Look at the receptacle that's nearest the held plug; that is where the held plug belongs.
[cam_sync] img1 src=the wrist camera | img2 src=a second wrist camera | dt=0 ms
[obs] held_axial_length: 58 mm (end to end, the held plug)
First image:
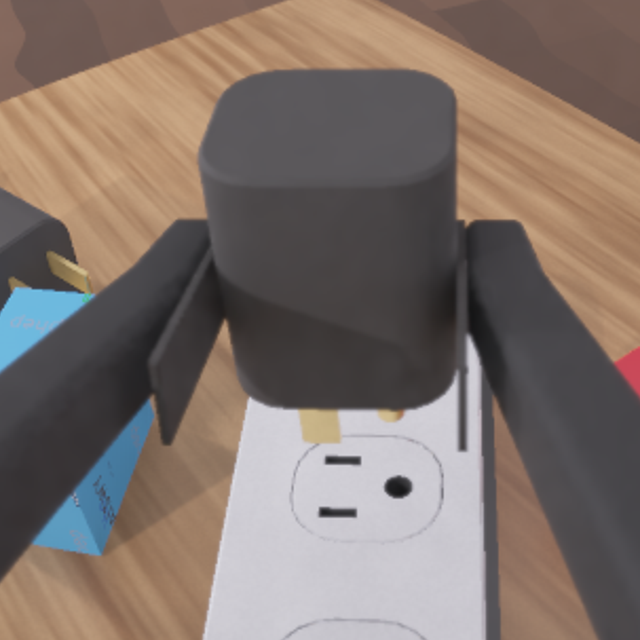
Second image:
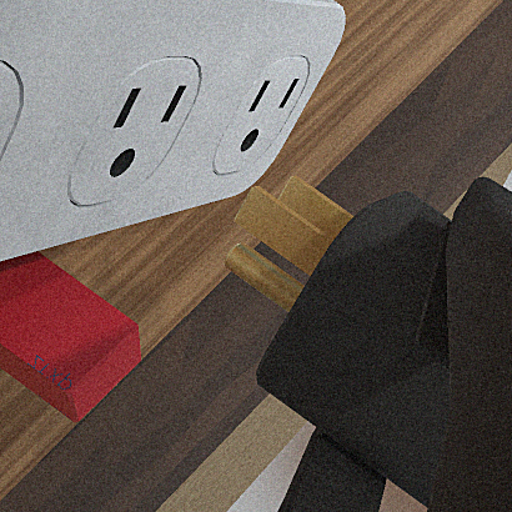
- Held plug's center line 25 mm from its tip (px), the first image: [345, 303]
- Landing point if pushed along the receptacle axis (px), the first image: [365, 501]
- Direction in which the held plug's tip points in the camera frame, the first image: [0.00, 0.82, 0.57]
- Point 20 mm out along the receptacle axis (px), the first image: [360, 415]
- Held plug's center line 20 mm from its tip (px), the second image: [353, 297]
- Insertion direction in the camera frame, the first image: [0.00, 0.82, 0.57]
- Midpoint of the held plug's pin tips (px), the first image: [356, 413]
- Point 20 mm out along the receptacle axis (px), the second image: [237, 204]
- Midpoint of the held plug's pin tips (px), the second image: [249, 223]
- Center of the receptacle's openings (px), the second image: [137, 132]
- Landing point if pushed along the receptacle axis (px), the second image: [124, 133]
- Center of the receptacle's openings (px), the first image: [367, 486]
